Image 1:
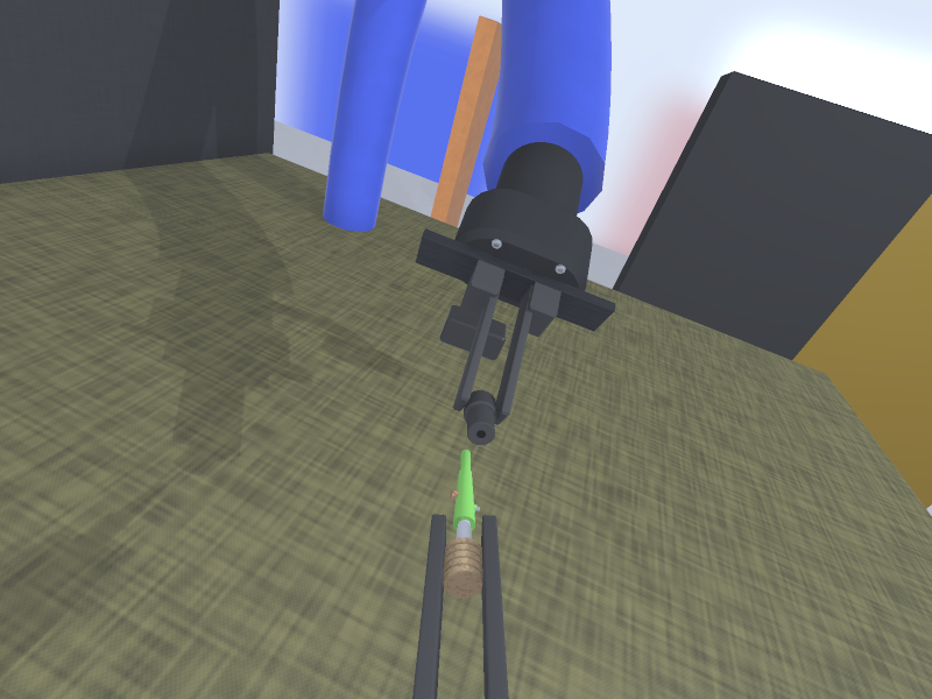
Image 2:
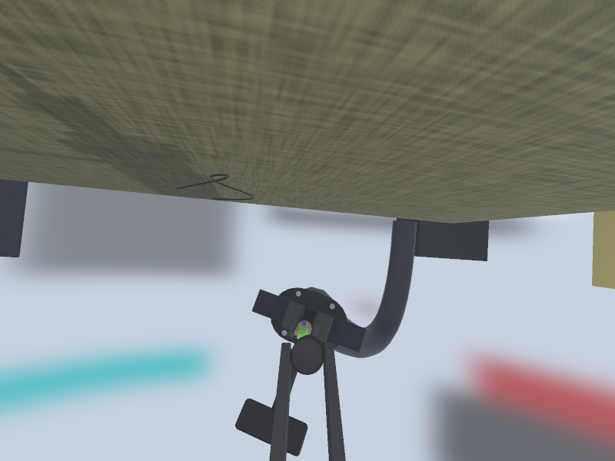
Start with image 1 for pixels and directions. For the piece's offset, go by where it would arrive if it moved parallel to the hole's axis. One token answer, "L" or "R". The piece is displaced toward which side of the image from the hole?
L

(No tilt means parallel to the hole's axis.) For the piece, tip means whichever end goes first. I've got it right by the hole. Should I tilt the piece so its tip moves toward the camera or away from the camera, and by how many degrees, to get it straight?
Tip toward the camera, 2.8°
